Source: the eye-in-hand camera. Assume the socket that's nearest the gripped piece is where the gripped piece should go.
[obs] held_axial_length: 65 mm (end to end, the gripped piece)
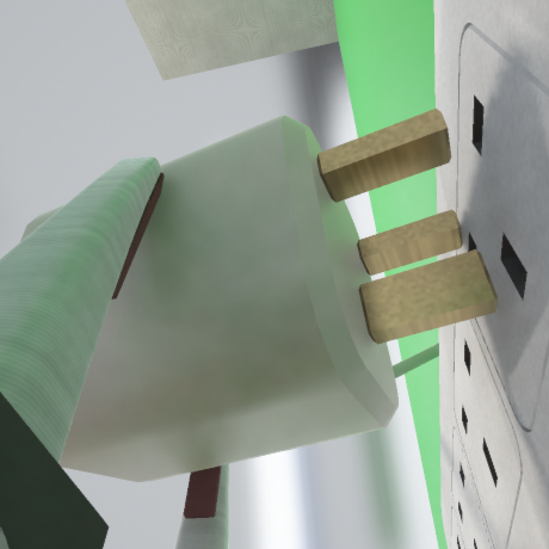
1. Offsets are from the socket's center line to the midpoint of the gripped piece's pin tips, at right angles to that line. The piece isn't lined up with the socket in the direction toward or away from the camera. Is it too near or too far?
Too far
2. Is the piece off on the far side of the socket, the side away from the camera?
Yes
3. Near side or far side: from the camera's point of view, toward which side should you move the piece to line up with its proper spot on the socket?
Near side
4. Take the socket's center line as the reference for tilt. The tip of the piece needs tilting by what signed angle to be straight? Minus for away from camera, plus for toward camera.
-7°
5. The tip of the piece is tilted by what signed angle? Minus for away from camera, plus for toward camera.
+7°
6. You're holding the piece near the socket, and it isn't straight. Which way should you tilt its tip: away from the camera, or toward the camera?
away
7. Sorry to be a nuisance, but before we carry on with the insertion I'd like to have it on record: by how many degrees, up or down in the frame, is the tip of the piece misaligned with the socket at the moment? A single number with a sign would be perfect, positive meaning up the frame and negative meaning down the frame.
+8°
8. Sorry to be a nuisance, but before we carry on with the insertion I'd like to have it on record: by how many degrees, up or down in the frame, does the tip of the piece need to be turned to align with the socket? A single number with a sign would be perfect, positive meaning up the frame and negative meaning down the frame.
-8°
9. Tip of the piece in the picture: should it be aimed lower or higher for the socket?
lower
